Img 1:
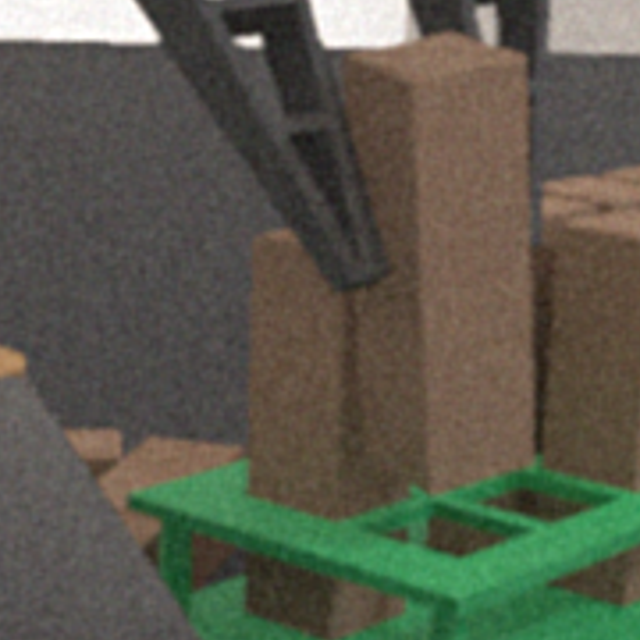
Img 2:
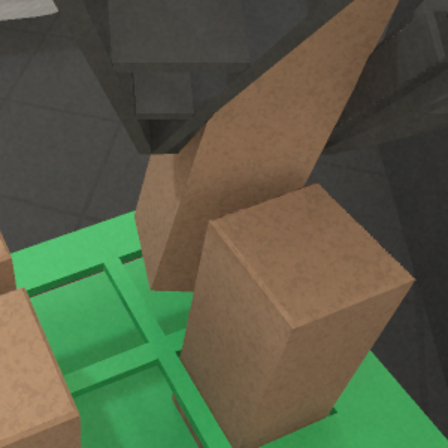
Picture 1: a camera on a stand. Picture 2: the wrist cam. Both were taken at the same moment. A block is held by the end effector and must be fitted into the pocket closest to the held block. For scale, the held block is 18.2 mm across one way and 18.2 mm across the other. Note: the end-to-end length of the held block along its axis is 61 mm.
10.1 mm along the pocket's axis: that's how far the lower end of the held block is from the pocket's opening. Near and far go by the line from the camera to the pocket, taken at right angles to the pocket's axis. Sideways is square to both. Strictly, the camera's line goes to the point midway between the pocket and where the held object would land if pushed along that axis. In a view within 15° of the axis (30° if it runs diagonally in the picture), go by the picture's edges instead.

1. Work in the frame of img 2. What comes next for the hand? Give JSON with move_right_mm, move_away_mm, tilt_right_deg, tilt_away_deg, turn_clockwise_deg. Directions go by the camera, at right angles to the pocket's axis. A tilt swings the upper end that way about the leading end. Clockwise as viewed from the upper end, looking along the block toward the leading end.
{"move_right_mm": 0.1, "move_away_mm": 1.2, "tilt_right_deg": -7, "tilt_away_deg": -6, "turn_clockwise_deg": -19}

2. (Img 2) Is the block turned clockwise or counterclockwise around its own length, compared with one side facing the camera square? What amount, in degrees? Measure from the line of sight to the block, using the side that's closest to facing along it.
28° counterclockwise
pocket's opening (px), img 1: (446, 529)
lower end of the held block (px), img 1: (448, 462)
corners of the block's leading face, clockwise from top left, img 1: (369, 458), (465, 430), (529, 466), (431, 496)
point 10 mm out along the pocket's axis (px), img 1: (450, 465)
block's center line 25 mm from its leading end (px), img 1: (442, 303)
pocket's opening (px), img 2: (183, 278)
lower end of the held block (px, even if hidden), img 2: (187, 254)
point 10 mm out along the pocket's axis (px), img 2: (188, 249)
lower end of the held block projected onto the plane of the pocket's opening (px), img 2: (182, 283)
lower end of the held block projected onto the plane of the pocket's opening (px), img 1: (445, 526)

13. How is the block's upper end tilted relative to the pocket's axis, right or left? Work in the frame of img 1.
left

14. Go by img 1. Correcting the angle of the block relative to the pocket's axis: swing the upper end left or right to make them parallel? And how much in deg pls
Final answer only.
5° right
